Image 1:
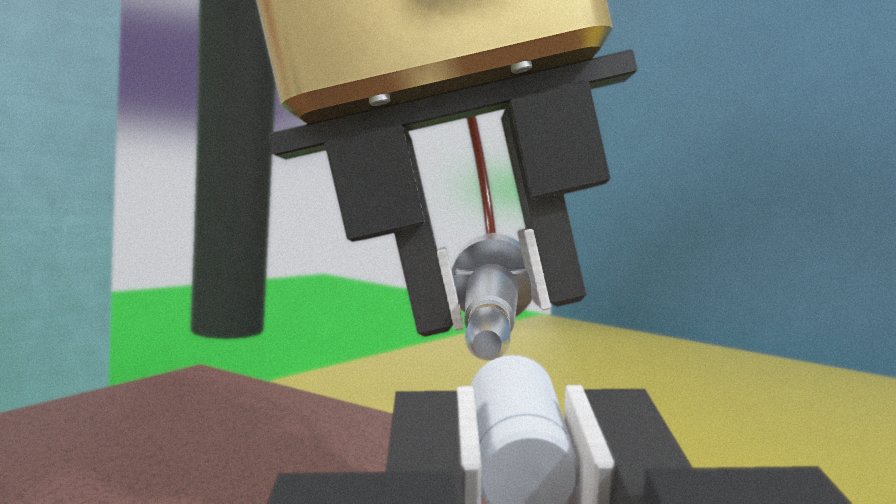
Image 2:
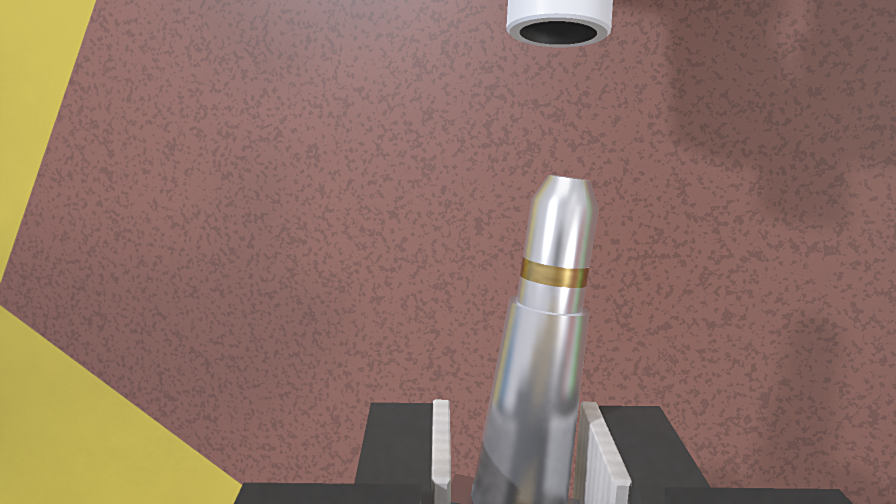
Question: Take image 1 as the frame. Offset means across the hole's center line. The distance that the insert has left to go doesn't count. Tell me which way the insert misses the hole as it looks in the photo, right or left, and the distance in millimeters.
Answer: Left, 3 millimeters
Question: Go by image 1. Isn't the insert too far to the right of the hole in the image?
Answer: No
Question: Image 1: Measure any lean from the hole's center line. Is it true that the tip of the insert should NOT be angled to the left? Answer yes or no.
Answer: yes
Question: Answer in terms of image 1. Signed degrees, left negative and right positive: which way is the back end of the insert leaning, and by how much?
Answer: +4°
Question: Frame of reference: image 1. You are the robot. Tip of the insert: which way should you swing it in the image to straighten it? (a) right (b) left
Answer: a
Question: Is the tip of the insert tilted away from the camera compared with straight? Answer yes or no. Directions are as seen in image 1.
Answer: no
